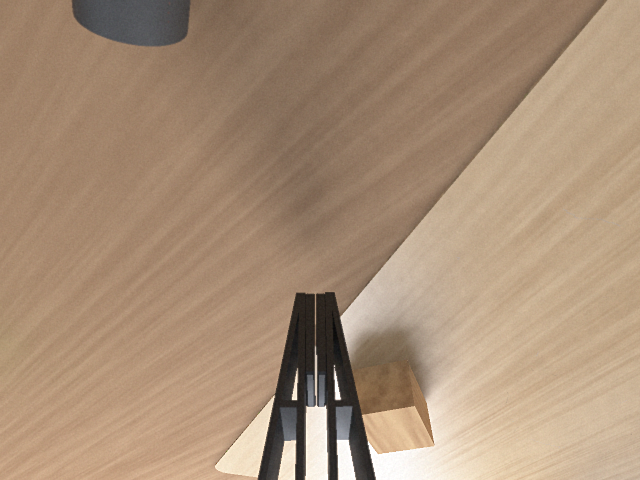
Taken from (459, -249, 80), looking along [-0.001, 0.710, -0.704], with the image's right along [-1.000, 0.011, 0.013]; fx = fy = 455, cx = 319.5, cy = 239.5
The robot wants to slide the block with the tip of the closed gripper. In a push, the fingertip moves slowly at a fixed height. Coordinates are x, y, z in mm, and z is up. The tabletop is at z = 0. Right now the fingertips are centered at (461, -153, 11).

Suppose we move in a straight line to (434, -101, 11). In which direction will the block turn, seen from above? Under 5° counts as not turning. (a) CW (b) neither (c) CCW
a
